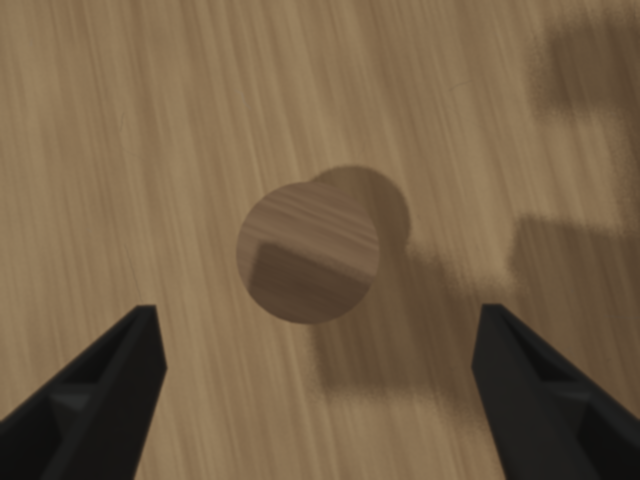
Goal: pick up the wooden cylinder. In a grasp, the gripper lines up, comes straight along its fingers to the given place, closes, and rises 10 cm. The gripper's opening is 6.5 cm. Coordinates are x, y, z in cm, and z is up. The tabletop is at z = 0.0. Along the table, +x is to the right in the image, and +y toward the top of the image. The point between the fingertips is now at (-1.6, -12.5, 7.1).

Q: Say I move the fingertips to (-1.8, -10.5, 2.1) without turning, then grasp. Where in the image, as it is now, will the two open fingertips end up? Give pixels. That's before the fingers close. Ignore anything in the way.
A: (203, 258) and (416, 257)

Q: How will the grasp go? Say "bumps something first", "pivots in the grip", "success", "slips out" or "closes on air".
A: success
